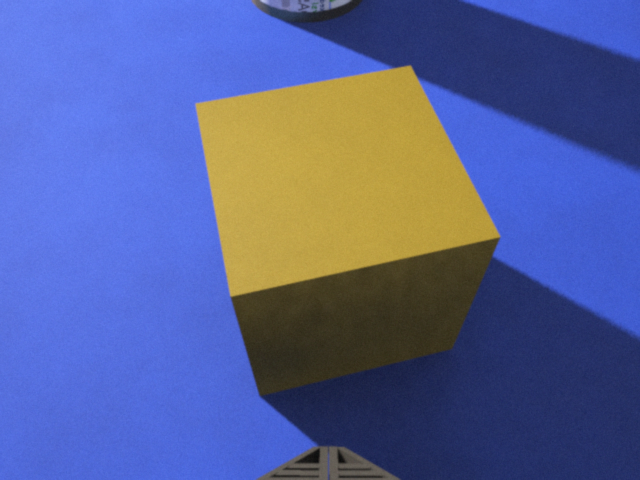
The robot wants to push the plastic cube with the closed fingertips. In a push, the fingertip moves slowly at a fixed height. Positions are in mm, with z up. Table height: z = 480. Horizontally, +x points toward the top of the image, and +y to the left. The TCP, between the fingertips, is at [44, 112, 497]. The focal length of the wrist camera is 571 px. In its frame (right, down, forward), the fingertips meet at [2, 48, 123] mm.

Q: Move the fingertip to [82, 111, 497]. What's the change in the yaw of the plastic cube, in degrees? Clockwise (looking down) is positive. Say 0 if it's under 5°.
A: 0

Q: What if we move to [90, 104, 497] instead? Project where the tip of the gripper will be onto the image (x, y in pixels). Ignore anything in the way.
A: [356, 277]

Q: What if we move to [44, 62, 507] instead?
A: [576, 450]

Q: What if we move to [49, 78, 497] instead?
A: [481, 440]
